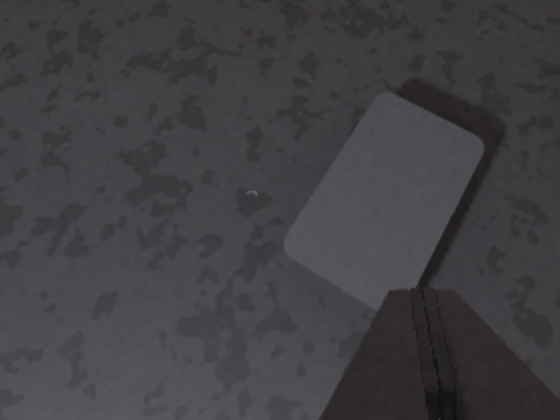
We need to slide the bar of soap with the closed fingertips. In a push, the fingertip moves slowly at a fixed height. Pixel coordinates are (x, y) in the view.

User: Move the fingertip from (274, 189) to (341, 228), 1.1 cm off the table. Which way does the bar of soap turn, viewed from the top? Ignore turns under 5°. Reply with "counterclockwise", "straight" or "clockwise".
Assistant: counterclockwise
